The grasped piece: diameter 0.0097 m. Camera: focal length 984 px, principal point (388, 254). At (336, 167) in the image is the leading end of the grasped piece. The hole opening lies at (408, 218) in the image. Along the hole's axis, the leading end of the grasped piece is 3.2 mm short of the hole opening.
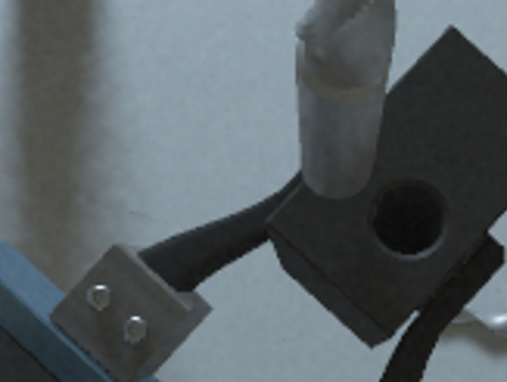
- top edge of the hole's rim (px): (408, 183)
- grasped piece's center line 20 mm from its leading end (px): (339, 114)
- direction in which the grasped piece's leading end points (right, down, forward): [-0.07, 0.22, 0.97]
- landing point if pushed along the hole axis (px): (336, 171)

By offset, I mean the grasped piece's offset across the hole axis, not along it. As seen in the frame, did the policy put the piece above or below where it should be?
Above

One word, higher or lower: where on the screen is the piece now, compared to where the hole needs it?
higher

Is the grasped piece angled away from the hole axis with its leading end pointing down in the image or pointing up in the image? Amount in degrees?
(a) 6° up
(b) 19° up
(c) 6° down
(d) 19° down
c
